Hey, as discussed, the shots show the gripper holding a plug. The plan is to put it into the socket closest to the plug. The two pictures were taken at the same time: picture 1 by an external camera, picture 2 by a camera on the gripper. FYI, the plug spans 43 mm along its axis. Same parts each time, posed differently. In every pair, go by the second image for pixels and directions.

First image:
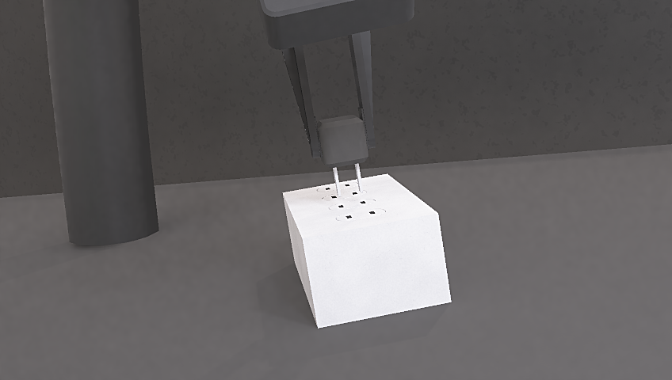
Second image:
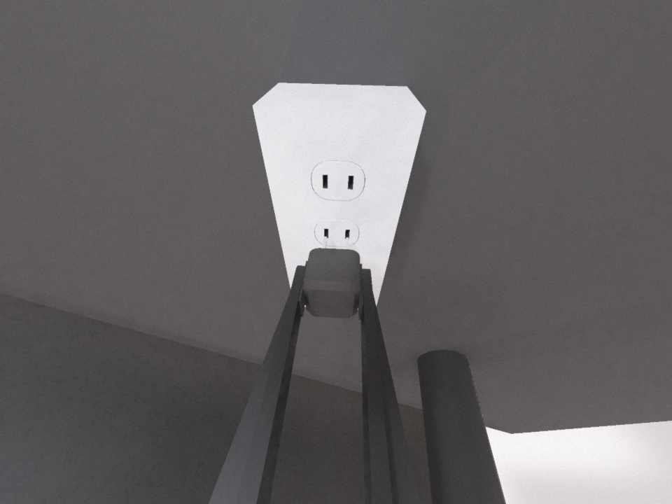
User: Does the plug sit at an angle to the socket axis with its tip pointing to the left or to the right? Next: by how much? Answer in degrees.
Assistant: 0.0 degrees
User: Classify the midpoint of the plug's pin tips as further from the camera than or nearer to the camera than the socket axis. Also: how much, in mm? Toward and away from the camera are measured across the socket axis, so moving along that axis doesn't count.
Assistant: 0 mm
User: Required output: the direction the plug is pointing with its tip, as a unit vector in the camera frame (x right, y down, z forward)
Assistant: [0.05, -0.71, 0.71]

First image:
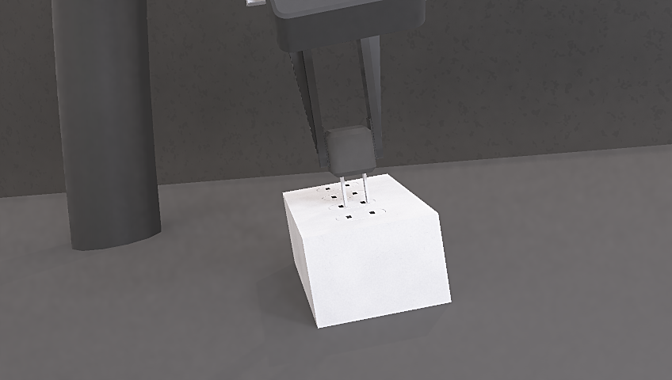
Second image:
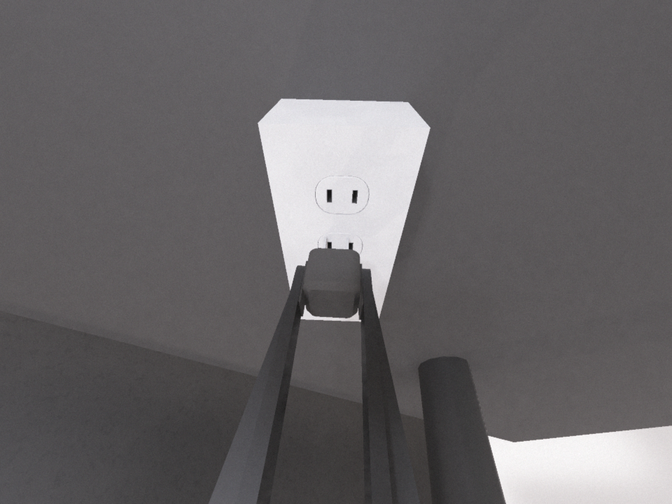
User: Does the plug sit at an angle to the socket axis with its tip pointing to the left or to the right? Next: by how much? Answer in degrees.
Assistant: 1.0 degrees right
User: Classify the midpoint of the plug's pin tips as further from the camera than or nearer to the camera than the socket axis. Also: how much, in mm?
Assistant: 5 mm nearer
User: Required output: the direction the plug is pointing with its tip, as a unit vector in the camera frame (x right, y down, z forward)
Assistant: [0.05, -0.71, 0.71]

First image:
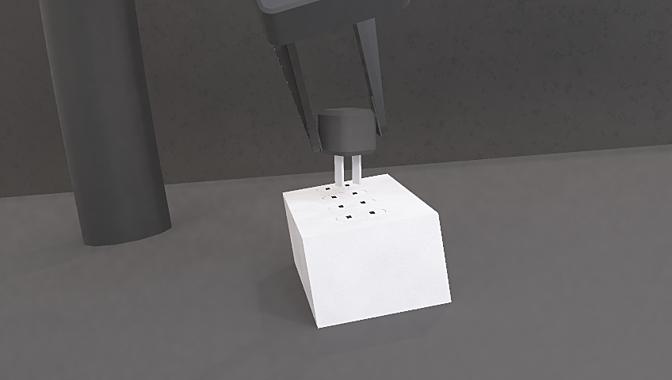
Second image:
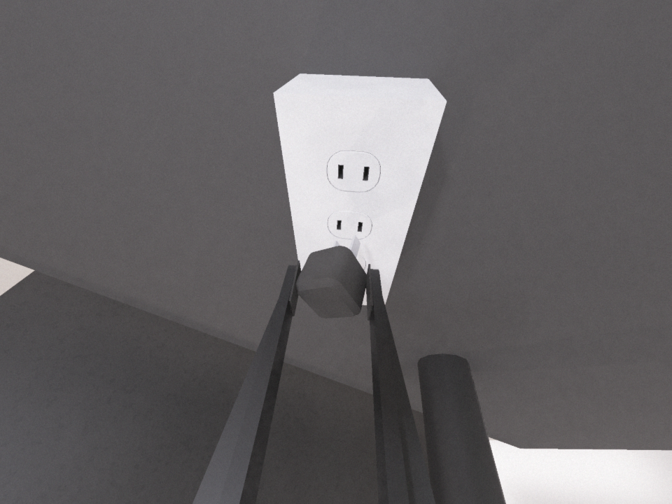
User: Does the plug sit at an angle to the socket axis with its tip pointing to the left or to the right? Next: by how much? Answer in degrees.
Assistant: 8.0 degrees right
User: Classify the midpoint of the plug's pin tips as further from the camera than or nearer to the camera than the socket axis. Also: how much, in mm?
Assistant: 3 mm further
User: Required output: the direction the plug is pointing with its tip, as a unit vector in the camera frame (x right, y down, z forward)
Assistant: [0.26, -0.69, 0.68]
